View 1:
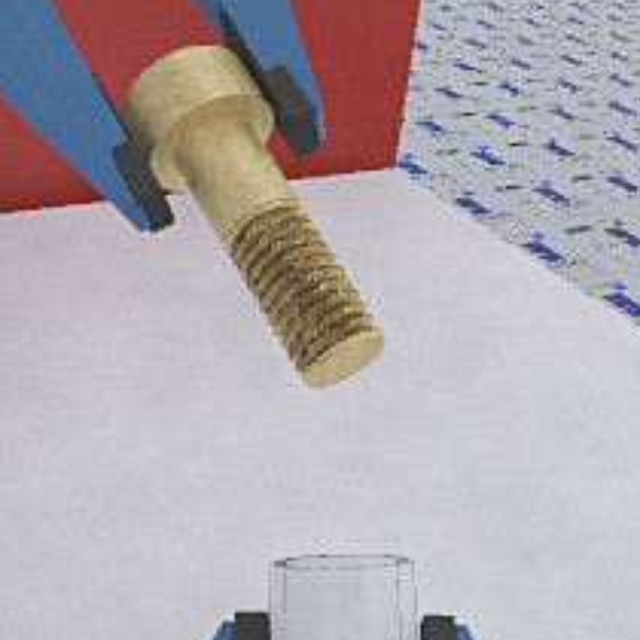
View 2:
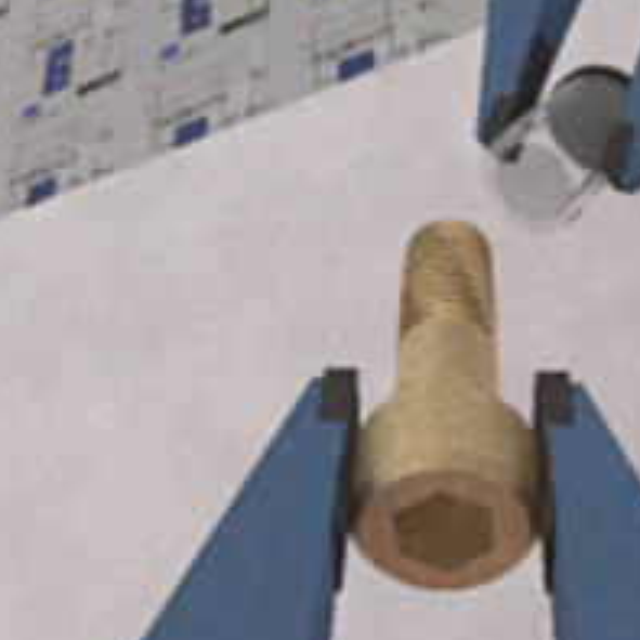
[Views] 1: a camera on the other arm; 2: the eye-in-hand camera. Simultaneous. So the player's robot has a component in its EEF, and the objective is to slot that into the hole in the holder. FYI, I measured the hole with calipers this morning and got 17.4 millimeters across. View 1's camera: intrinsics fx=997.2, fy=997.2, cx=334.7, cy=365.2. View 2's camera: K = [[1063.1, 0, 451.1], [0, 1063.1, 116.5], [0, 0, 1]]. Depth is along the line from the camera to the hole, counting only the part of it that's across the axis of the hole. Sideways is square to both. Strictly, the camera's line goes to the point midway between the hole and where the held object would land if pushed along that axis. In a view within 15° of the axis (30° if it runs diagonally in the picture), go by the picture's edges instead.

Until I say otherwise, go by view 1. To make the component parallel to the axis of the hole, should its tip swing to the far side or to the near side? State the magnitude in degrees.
Far side, 4°
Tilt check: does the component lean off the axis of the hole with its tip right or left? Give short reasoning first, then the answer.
Tip at [346, 363]
50 mm back along its center line: [209, 139]
If it were straight, that would be at [339, 96]
The difference has a component of 131.0 px left
At about 5.56 px/mm, that's 131.0 / 5.56 = 23.6 mm
Its rear end leans asin(23.6 / 50) = 28° that way, so its tip points right
Final answer: Right
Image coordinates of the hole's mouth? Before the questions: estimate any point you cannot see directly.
[341, 562]
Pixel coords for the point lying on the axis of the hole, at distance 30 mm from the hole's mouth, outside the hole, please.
[336, 375]
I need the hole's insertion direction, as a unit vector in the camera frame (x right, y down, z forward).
[0.02, 0.96, -0.29]
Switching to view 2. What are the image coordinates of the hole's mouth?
[532, 182]
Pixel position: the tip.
[448, 254]
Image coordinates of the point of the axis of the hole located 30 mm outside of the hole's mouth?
[463, 246]
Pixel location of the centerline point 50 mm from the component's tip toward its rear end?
[445, 460]
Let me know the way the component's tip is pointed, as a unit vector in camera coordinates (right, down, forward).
[0.01, -0.45, 0.89]
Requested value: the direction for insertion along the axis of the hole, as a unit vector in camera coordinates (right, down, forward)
[0.48, -0.33, 0.81]
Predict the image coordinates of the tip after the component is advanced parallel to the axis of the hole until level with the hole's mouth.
[524, 184]
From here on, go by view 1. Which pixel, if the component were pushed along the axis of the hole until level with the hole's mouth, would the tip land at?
[352, 562]
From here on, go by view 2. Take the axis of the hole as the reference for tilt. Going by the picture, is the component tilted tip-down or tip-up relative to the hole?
tip-up
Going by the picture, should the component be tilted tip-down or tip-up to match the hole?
tip-down
